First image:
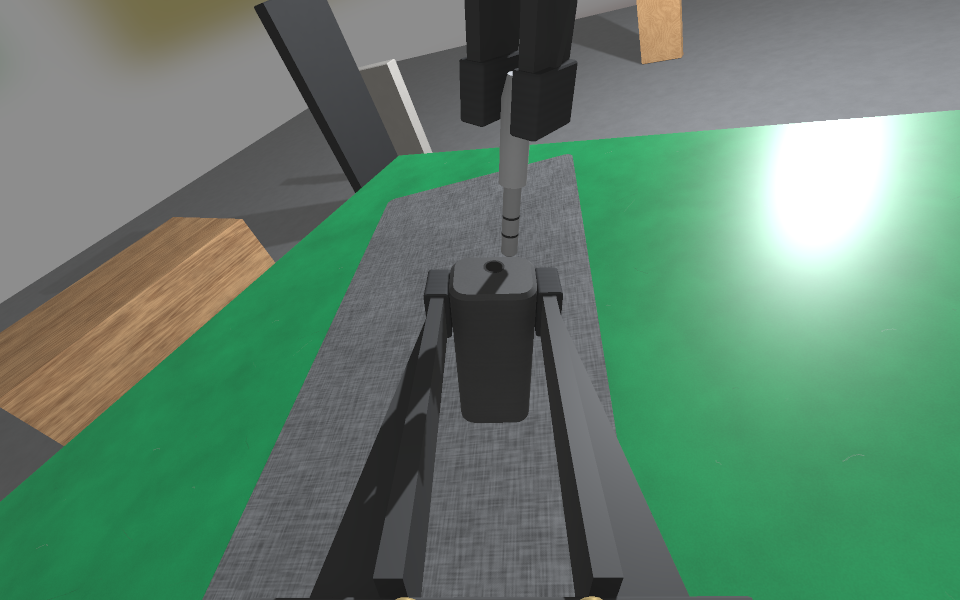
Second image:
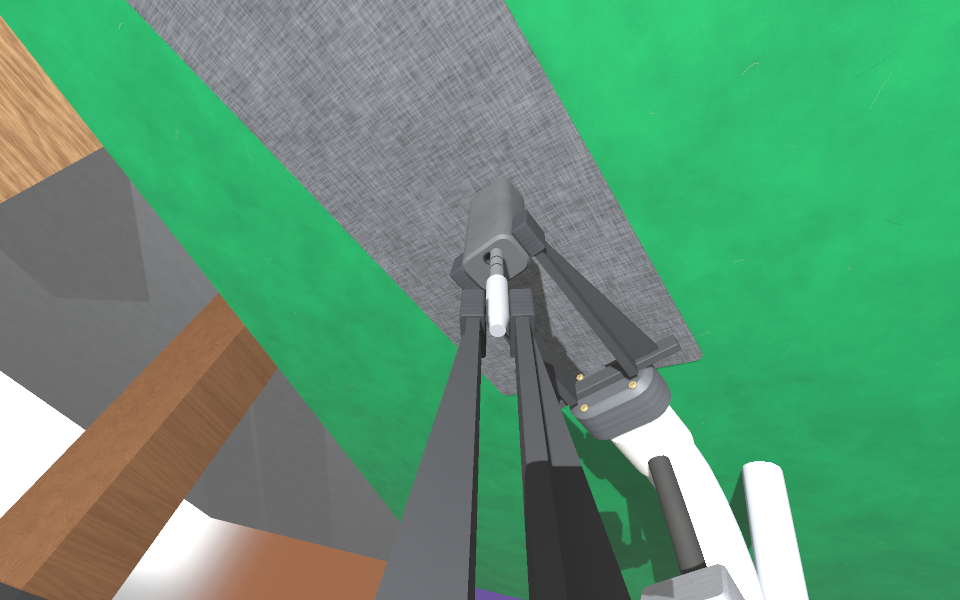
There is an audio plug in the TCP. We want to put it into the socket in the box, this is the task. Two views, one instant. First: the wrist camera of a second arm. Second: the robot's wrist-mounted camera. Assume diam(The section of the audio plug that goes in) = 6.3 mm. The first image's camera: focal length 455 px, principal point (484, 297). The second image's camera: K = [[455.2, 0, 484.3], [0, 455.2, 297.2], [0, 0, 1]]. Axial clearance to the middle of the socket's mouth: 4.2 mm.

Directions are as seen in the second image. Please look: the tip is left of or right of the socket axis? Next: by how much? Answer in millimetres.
3.0 mm right
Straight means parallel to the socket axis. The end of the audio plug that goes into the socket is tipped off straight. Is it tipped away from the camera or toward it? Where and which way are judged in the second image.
away
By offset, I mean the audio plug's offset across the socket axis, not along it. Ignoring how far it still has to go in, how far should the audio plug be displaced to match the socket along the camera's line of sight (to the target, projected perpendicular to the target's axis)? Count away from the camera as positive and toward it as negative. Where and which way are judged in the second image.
+5.8 mm
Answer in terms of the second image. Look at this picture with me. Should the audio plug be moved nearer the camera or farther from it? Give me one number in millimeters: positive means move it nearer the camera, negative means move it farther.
-5.8 mm
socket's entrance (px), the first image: (493, 266)
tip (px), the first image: (509, 253)
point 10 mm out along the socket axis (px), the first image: (493, 245)
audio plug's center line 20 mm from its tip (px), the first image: (511, 207)
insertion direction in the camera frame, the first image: [0.02, 0.75, 0.66]
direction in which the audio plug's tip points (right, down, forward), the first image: [-0.01, 0.76, 0.65]
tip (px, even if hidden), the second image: (496, 252)
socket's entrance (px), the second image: (490, 258)
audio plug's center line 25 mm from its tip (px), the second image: (496, 278)
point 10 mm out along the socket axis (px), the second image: (490, 268)
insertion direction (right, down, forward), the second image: [0.03, -0.58, 0.81]
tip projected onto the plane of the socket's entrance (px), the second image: (496, 248)
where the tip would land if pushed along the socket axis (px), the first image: (509, 262)
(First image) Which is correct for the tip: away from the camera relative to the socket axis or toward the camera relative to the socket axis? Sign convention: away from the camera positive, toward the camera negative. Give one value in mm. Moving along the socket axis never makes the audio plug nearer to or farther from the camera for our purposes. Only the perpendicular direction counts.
2.7
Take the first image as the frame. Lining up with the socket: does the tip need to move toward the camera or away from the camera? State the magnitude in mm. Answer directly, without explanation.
2.7 mm toward
